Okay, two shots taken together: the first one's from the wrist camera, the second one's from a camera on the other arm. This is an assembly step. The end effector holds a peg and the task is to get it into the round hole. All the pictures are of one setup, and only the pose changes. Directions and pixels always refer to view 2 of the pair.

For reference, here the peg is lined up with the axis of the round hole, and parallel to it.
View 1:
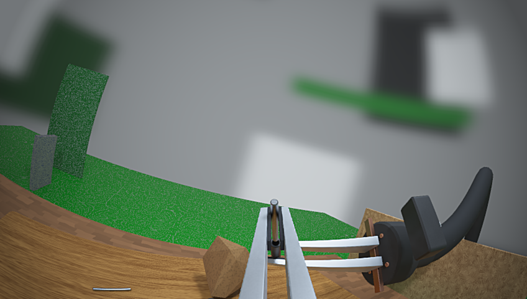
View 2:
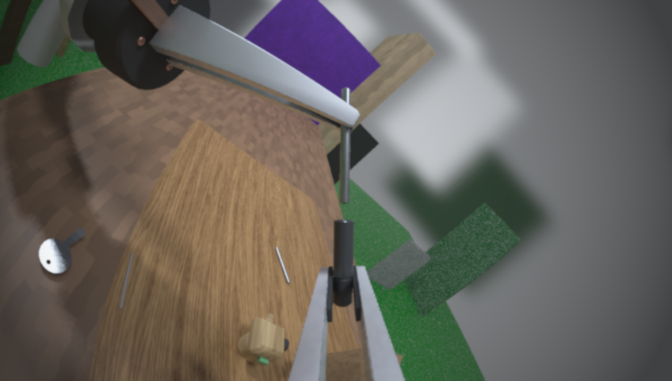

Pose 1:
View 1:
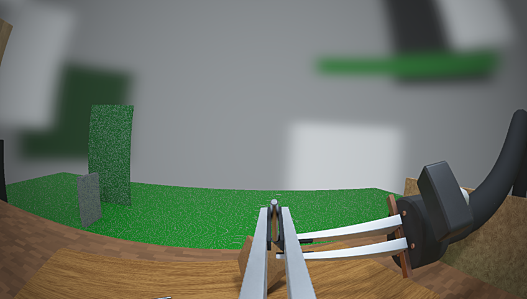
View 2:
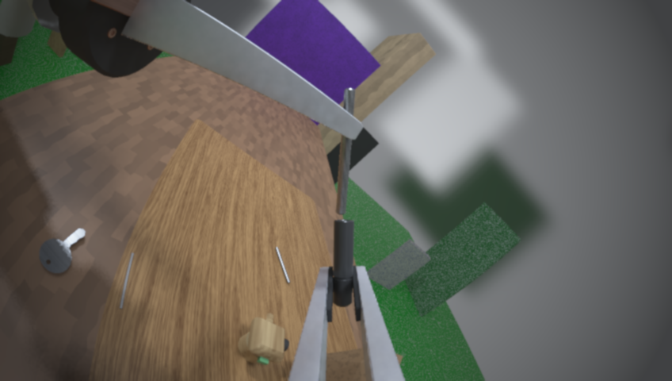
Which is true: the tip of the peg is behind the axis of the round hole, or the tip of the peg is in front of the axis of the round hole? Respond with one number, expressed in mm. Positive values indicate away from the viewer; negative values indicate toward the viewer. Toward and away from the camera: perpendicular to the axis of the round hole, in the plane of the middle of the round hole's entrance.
-0.1
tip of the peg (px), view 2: (340, 213)
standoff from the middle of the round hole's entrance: 3.1 mm

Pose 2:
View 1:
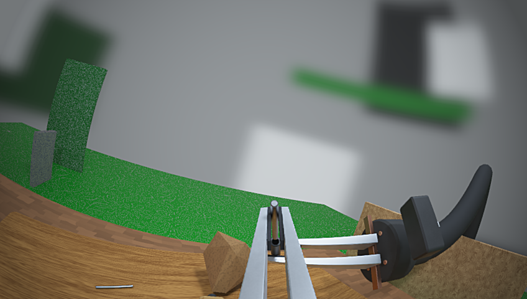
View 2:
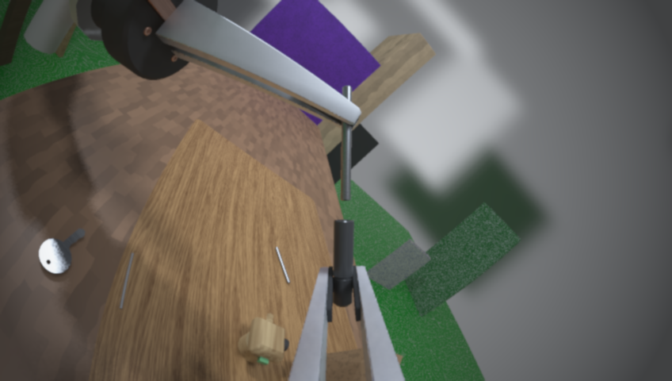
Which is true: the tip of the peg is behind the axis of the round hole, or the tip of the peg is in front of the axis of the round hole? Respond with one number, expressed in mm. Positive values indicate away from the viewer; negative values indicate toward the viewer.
0.0
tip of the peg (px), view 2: (345, 200)
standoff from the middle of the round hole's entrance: 8.8 mm
